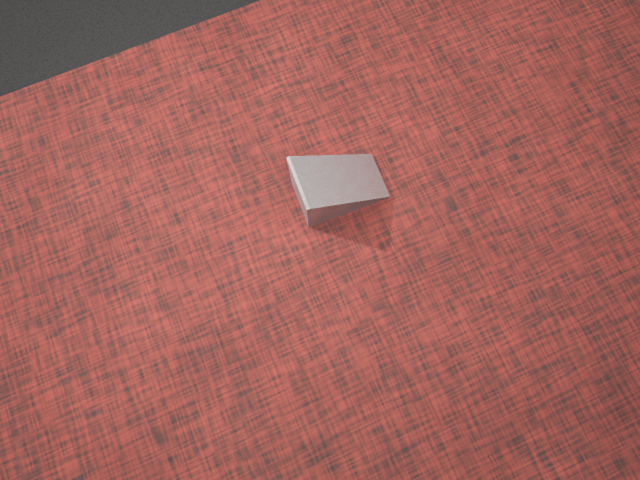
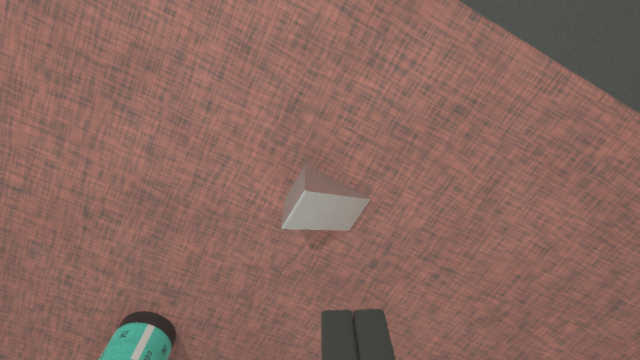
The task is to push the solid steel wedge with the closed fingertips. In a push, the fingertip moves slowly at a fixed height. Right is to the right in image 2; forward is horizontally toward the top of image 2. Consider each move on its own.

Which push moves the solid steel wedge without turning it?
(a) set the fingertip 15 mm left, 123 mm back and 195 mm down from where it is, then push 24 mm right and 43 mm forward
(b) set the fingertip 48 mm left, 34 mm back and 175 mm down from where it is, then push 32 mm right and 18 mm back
(b)
